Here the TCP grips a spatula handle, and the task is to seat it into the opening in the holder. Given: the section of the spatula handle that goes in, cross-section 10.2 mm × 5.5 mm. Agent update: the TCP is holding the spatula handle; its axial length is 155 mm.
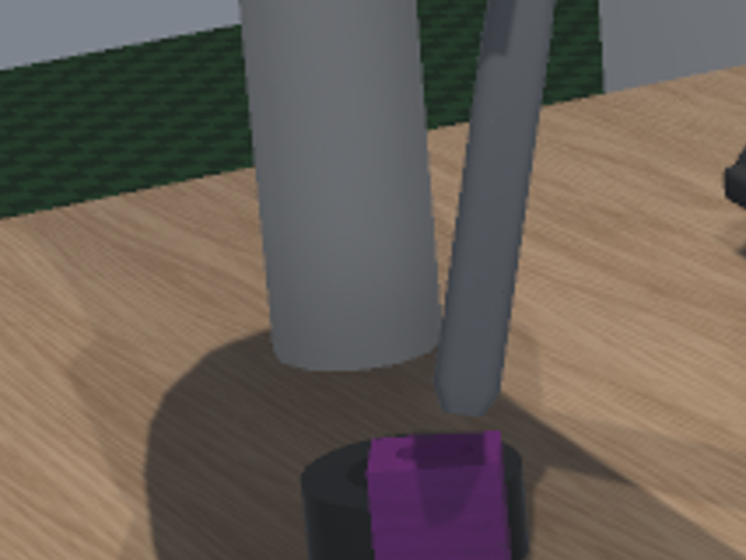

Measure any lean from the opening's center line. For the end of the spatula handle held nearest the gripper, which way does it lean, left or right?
right
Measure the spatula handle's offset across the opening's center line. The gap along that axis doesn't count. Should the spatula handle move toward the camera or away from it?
away
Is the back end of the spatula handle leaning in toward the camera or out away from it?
away
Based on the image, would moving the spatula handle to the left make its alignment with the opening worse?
No
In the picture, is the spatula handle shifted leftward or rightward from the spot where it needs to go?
It's shifted rightward.
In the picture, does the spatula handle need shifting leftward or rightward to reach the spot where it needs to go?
It needs shifting leftward.
